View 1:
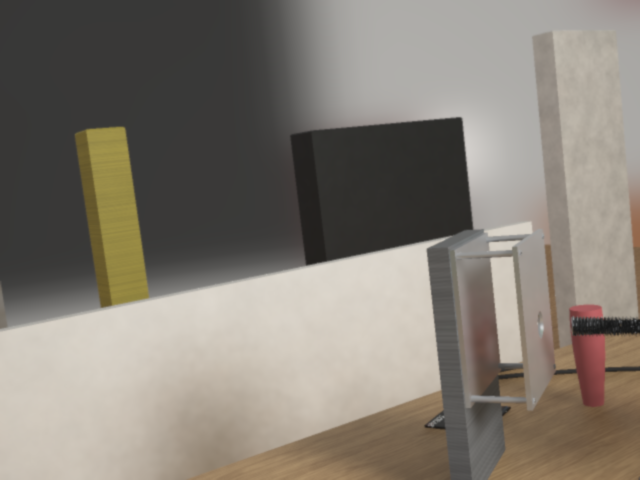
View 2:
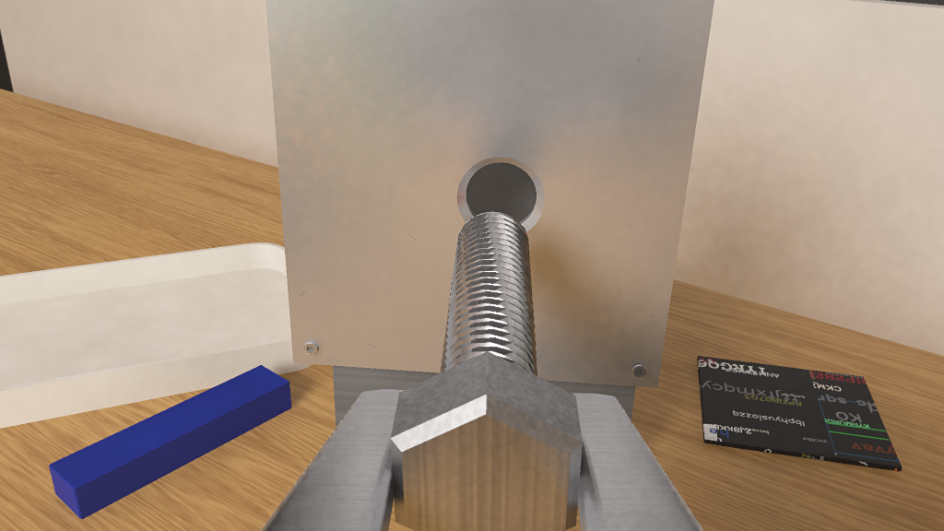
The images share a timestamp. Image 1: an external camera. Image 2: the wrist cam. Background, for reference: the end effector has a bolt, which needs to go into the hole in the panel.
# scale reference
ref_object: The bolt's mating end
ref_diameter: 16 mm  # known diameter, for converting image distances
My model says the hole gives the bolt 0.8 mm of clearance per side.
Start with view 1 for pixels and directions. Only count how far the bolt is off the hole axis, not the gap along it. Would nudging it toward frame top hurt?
No
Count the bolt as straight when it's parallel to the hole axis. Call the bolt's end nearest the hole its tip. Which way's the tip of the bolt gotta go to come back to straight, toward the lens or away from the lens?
Away
